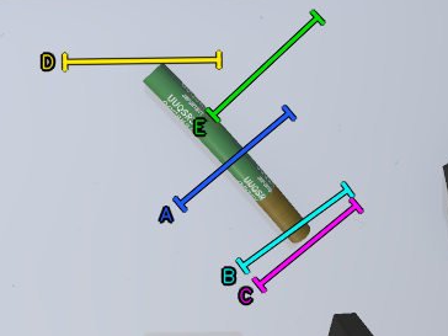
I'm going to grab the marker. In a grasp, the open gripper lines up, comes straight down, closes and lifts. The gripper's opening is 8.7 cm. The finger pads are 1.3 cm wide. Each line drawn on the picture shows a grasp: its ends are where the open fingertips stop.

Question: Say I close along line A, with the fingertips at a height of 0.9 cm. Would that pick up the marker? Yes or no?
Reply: Yes
